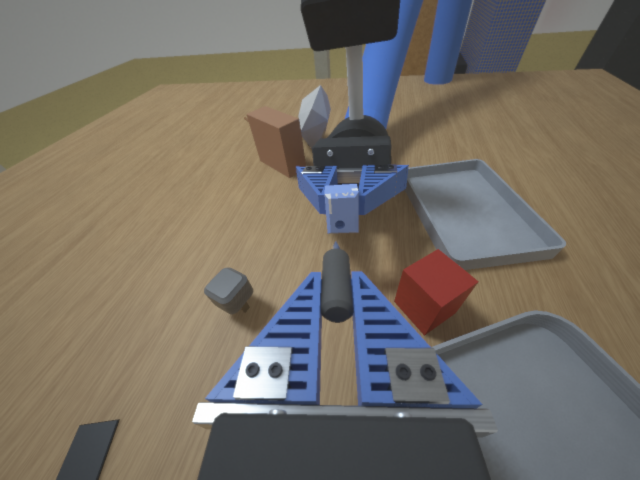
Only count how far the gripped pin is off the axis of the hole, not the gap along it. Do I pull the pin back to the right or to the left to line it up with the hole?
right

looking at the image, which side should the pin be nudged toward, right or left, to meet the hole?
right
